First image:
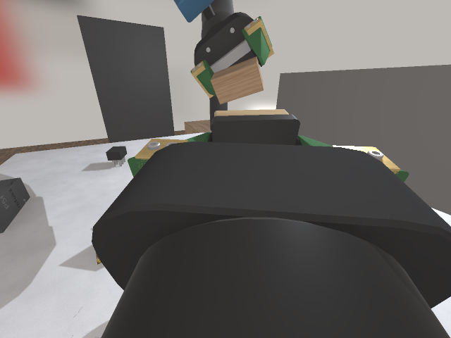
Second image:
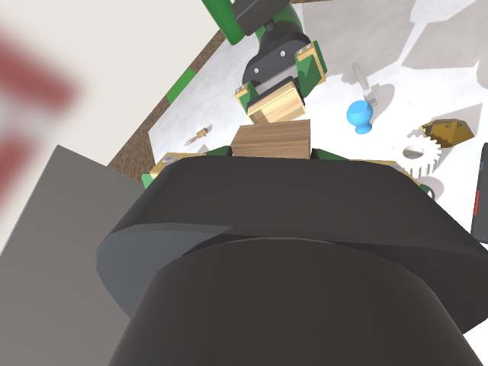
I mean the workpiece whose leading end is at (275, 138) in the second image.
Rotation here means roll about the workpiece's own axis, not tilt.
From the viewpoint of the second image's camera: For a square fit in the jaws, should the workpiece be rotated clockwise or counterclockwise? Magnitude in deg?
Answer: clockwise, 12.4°

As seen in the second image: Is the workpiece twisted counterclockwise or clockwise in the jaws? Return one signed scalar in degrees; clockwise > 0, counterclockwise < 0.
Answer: -12.4

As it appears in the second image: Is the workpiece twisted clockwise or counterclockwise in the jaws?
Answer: counterclockwise
